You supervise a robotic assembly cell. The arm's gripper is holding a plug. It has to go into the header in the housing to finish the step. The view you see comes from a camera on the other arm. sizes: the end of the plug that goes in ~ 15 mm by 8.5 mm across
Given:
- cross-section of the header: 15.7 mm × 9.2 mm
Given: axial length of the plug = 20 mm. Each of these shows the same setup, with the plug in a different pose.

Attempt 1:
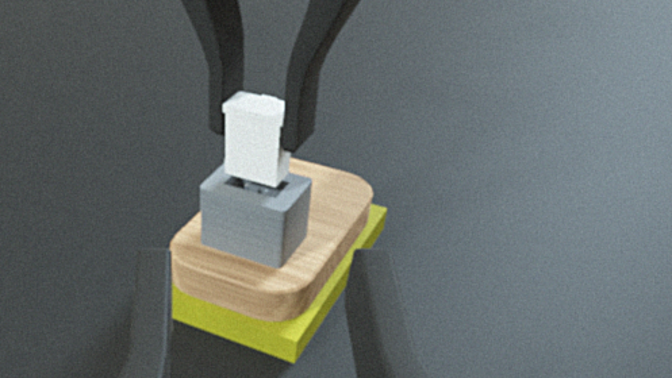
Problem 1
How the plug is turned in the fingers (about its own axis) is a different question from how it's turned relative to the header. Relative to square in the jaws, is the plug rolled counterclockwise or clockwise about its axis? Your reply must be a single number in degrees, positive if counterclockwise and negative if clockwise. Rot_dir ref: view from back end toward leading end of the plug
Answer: 0
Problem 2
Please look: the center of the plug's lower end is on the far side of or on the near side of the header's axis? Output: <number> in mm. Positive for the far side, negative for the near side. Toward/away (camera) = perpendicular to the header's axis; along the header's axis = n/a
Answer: 0.0
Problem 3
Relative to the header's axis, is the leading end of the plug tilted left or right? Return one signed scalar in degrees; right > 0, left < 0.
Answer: 0
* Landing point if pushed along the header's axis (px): (256, 183)
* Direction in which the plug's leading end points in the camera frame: [0.01, 0.77, 0.64]
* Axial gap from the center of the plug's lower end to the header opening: 3.0 mm

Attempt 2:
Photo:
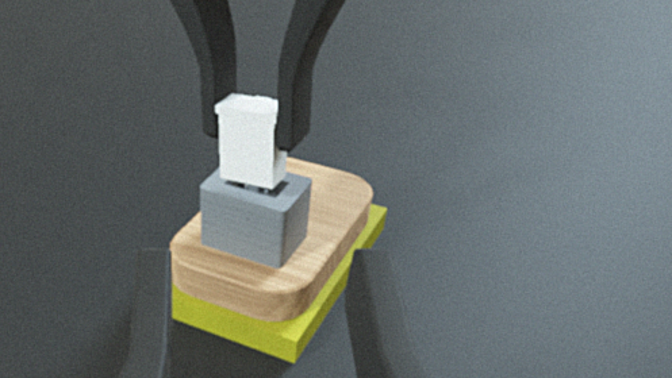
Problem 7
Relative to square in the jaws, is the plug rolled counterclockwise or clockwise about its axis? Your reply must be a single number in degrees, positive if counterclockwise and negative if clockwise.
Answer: 0
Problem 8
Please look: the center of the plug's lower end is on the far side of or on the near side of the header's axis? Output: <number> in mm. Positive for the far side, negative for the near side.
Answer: -5.0
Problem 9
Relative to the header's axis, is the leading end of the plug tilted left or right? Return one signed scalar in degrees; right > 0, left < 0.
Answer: 2
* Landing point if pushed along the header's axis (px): (252, 192)
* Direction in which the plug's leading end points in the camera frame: [0.04, 0.82, 0.58]
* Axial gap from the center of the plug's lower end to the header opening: 4.7 mm

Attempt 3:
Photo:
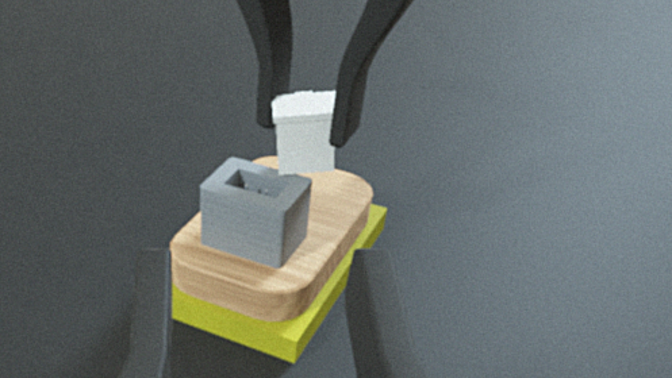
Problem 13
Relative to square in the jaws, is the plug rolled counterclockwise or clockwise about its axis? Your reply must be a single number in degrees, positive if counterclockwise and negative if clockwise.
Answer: 27
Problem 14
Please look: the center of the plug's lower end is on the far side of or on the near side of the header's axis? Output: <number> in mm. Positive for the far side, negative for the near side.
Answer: 9.1
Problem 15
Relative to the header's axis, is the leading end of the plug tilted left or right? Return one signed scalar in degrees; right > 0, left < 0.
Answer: 5
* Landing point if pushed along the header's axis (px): (304, 168)
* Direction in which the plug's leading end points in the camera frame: [0.12, 0.64, 0.76]
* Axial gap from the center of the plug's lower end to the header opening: 1.6 mm

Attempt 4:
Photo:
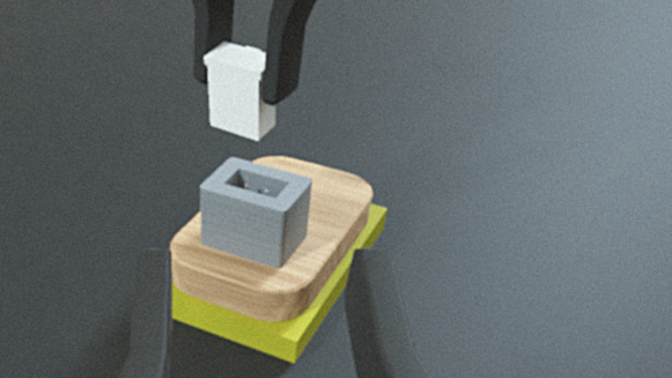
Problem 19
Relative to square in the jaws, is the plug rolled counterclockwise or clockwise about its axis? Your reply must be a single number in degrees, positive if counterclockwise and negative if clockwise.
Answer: 0
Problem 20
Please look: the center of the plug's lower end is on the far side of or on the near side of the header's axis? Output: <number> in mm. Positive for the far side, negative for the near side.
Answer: 6.6
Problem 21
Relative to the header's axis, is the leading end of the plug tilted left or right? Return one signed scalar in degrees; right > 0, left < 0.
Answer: 2
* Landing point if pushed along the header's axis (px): (241, 170)
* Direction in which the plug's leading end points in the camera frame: [0.06, 0.71, 0.71]
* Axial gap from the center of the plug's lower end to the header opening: 13.6 mm

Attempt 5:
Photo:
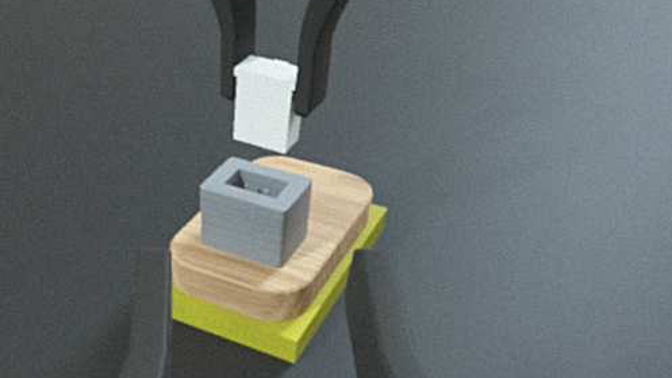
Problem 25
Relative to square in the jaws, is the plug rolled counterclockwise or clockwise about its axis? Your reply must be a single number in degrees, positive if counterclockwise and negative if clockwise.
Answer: 0
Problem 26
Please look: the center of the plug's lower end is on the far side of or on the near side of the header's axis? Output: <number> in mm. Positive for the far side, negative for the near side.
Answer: 4.7
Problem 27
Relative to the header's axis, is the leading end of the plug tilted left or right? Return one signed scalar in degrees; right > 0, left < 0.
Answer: -2
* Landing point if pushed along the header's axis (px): (264, 174)
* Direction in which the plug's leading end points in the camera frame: [-0.02, 0.76, 0.65]
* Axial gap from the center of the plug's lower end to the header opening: 10.7 mm

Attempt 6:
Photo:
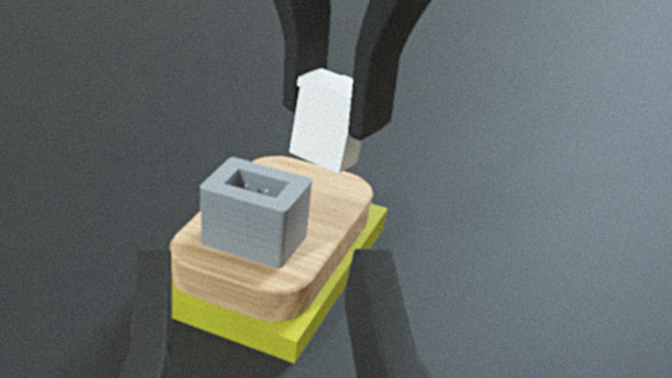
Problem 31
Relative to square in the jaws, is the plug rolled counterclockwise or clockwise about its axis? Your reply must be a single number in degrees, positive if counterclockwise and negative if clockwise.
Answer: 6
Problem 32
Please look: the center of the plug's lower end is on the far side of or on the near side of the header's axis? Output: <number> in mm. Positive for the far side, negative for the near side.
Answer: -5.3
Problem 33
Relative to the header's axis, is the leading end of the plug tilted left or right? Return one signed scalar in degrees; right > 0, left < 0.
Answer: -5
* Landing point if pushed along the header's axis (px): (318, 197)
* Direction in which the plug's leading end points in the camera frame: [-0.07, 0.78, 0.62]
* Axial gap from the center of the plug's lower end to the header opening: 11.6 mm

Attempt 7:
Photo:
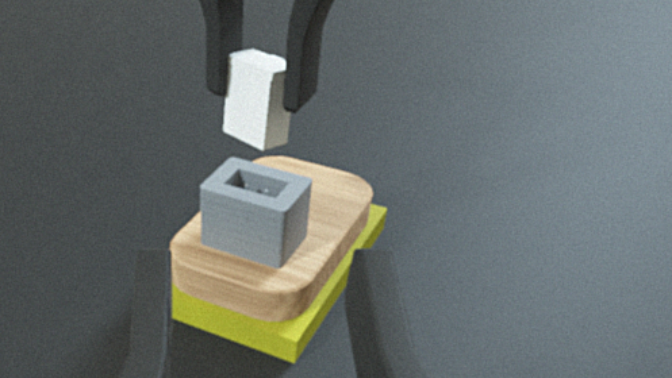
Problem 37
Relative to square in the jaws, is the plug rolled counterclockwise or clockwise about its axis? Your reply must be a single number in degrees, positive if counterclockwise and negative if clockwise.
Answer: -21
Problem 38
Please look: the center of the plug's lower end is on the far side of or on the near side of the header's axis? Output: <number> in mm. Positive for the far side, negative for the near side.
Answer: -1.8
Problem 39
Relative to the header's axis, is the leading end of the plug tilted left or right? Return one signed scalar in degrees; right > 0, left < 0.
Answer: -3
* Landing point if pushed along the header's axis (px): (252, 186)
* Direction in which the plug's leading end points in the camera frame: [-0.05, 0.83, 0.56]
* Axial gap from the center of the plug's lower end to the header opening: 14.6 mm

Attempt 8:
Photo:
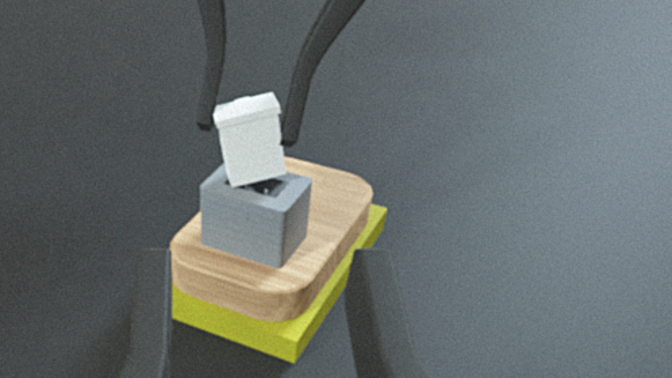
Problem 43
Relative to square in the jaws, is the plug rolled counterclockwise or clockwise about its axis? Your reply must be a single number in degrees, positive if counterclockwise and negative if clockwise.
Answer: 15
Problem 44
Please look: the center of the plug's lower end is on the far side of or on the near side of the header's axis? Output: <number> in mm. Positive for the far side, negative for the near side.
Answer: 1.8
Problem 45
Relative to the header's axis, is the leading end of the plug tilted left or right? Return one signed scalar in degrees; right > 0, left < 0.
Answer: 11
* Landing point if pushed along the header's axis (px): (255, 179)
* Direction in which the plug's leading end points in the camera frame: [0.20, 0.77, 0.60]
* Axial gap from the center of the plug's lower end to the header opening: 1.7 mm
